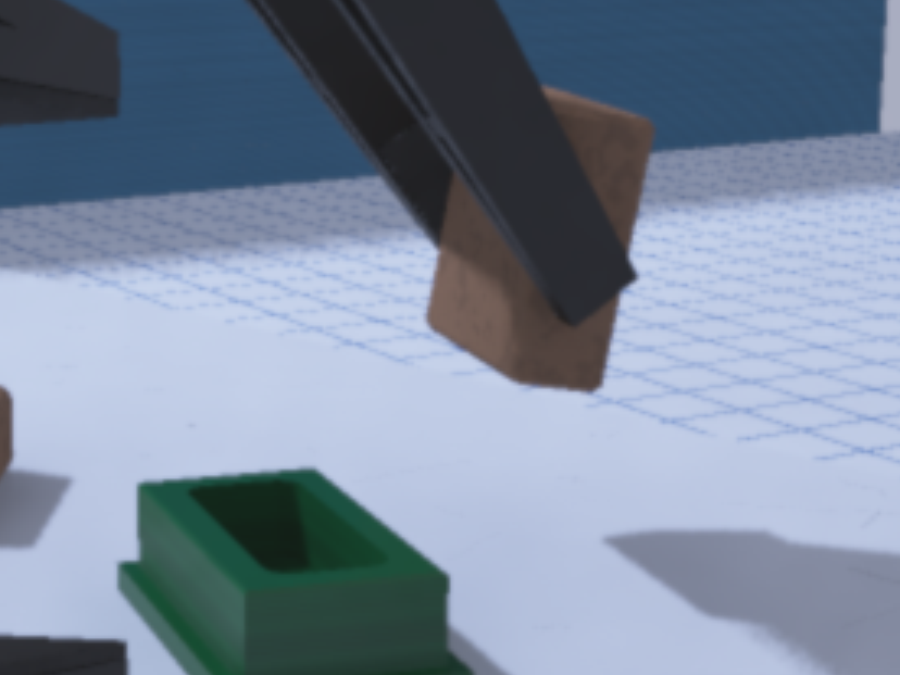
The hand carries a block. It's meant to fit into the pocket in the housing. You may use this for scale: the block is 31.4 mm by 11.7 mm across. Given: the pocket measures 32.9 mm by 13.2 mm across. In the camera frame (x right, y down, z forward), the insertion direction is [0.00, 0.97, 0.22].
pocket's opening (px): x=283, y=523
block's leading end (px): x=508, y=359
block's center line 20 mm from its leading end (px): x=541, y=194
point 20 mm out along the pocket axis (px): x=284, y=338
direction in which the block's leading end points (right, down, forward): [-0.17, 0.97, 0.18]
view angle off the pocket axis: 73°
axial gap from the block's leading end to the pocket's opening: 10 mm
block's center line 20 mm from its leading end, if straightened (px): x=512, y=192
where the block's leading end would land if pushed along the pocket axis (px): x=506, y=439
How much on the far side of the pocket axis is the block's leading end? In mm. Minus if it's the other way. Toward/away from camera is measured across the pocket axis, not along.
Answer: 36
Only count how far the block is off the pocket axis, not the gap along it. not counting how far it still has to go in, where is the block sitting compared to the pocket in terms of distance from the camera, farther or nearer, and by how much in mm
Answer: farther, 36 mm
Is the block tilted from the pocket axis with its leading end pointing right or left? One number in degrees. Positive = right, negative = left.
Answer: -10
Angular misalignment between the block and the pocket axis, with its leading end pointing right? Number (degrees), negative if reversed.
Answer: -10
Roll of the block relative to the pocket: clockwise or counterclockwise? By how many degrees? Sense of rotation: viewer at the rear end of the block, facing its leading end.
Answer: 2° clockwise
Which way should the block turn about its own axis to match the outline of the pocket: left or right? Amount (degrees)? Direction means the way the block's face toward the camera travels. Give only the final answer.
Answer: 2° right
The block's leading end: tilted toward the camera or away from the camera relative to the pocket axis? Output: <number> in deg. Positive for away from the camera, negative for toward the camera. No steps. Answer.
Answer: -3
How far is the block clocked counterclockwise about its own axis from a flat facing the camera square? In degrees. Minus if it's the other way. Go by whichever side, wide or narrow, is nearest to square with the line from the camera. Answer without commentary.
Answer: 24
